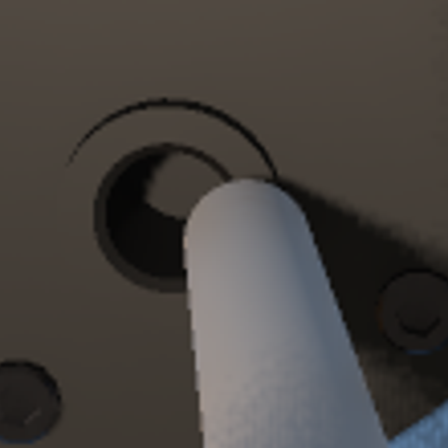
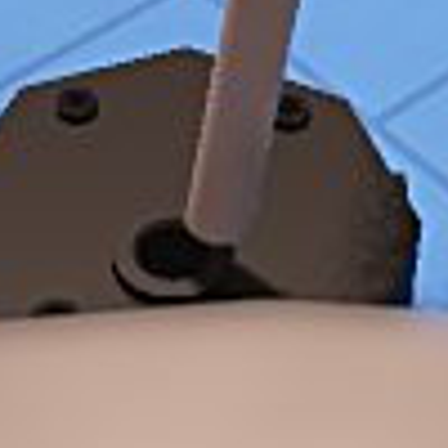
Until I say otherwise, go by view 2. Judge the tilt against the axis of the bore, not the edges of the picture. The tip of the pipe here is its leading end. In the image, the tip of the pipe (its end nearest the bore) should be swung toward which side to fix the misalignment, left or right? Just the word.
right

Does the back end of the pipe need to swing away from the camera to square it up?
No

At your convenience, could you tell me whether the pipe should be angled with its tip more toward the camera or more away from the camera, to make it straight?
Away

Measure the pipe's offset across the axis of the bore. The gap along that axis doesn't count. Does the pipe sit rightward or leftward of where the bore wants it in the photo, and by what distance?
Rightward, 5 mm

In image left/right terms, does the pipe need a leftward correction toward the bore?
Yes

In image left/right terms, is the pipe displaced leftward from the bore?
No

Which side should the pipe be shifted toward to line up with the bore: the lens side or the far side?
the far side
